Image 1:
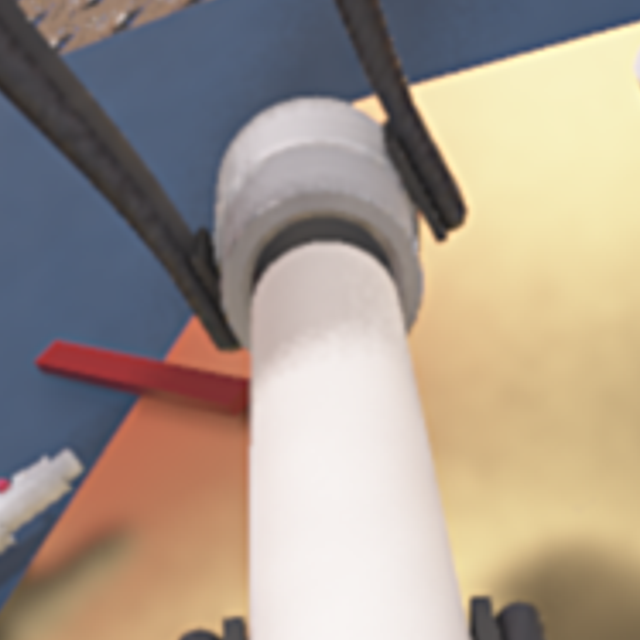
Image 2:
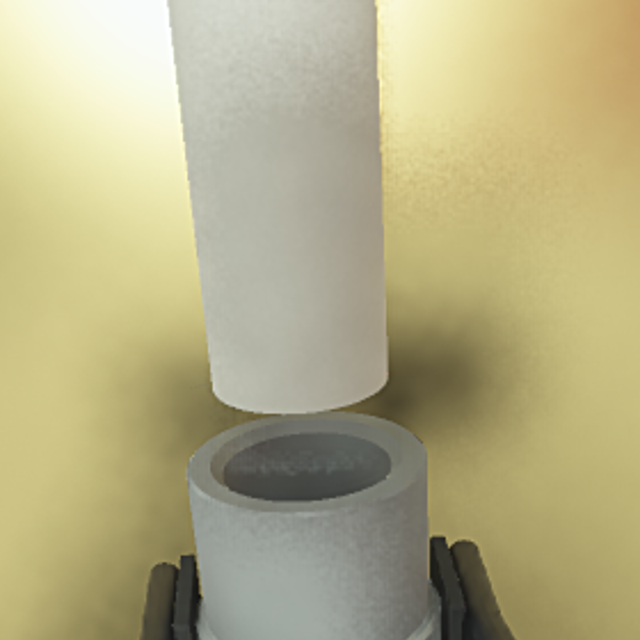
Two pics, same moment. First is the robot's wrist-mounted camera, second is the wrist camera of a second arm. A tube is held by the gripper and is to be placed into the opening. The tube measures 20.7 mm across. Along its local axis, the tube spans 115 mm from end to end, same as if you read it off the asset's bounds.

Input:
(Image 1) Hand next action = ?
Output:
It's lined up and straight, so guide it straight in.
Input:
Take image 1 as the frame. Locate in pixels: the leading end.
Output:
(325, 314)
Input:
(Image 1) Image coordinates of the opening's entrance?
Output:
(323, 289)
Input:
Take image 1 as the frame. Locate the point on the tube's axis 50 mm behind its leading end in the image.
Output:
(341, 475)
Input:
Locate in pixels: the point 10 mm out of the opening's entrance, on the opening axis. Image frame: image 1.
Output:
(325, 314)
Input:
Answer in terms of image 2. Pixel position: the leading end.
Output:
(300, 379)
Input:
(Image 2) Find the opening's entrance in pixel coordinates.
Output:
(305, 457)
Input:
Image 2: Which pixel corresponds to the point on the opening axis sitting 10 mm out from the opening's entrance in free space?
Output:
(300, 380)
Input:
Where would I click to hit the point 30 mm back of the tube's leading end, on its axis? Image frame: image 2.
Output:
(279, 106)
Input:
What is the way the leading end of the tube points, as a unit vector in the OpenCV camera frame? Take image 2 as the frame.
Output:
[0.08, 0.86, 0.50]
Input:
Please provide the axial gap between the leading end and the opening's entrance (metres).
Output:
0.0101 m
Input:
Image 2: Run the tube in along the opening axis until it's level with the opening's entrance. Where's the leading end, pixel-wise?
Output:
(305, 457)
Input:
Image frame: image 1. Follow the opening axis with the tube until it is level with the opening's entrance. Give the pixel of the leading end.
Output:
(323, 289)
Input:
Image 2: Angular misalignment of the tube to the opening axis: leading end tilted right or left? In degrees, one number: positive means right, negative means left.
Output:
0
